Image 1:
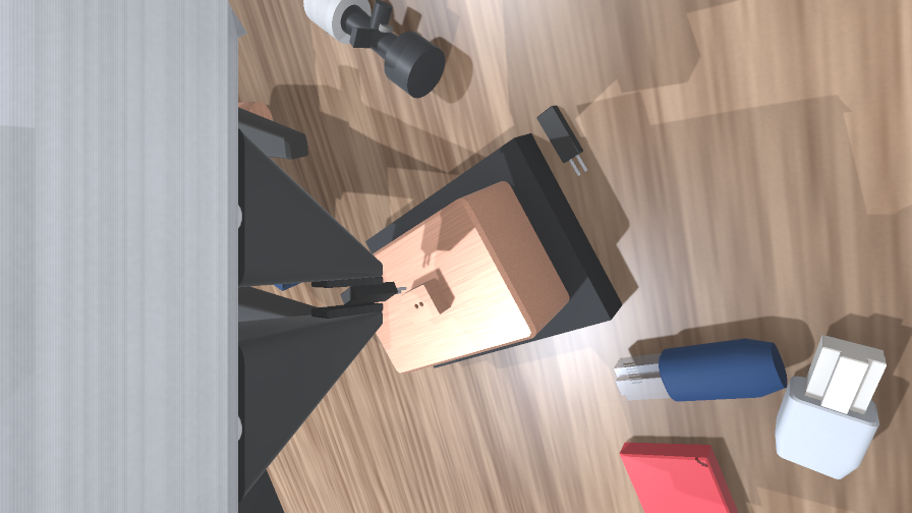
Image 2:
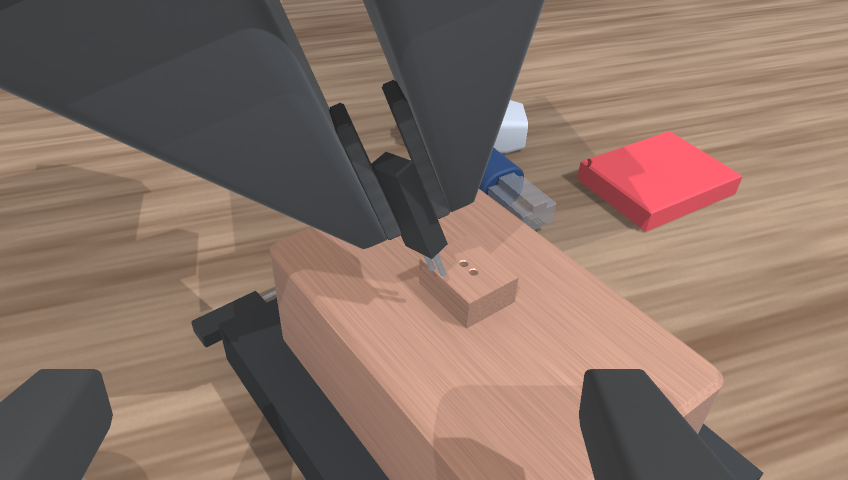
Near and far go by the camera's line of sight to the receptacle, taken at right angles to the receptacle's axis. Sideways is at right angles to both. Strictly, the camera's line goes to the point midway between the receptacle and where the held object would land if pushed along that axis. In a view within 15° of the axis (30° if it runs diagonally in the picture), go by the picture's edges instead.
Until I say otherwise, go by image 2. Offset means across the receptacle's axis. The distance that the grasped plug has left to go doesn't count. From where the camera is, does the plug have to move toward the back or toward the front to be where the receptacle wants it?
back

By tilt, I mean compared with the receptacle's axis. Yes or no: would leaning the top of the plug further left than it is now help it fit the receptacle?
no

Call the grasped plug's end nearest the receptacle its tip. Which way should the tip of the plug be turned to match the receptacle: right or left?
Left

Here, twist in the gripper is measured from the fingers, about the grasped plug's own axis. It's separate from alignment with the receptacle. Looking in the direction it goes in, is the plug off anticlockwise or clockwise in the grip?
anticlockwise

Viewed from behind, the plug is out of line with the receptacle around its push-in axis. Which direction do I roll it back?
Clockwise

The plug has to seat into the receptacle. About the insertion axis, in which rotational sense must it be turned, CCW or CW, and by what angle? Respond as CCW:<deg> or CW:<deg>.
CW:8

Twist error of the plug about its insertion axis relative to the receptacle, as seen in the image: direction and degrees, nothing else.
counterclockwise 8°

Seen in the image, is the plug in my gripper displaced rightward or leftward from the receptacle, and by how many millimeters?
Leftward, 4.9 mm

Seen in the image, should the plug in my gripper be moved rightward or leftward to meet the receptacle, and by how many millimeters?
Rightward, 4.9 mm

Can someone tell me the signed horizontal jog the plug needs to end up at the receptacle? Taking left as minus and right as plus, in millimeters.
+4.9 mm

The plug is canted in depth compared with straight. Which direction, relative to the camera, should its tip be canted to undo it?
Toward the camera

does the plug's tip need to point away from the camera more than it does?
no

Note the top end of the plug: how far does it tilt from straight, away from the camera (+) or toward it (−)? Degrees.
-4°
